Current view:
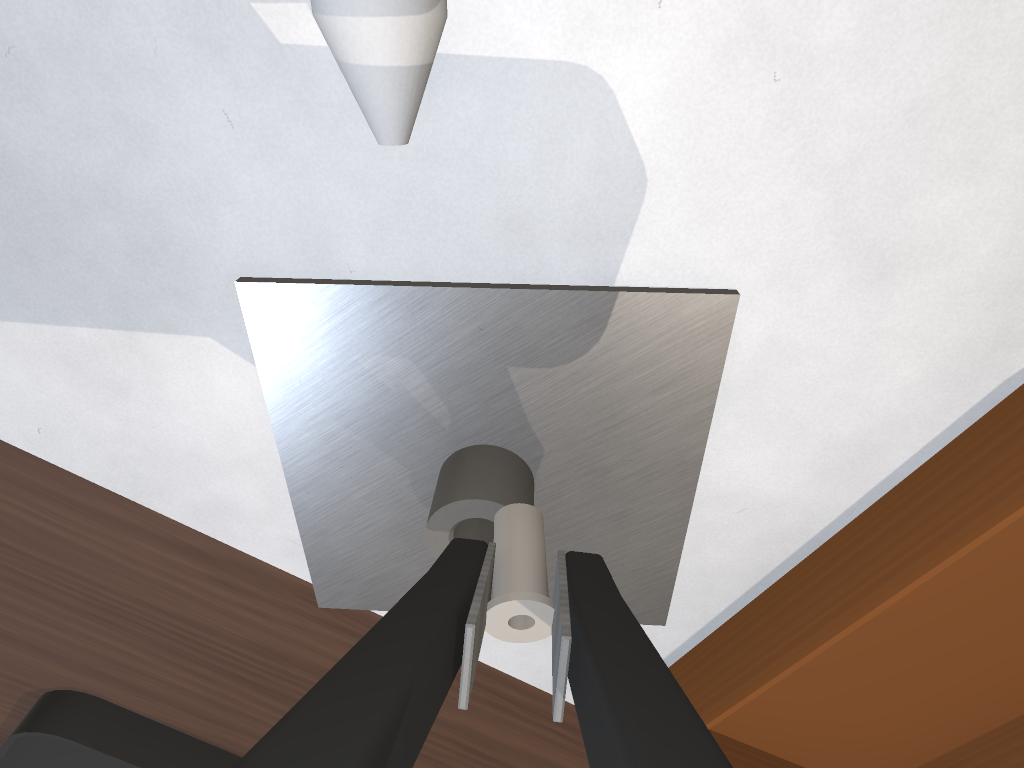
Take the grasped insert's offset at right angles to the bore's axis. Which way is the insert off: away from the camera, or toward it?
toward
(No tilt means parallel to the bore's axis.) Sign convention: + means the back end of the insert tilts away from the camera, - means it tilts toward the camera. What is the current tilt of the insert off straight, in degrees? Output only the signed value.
+5.5
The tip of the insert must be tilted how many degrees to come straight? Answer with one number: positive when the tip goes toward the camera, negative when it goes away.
-5.5°
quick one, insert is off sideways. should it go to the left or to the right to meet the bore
to the left
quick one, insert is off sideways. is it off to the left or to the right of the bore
to the right
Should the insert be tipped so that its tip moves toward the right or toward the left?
Its tip should move toward the right.
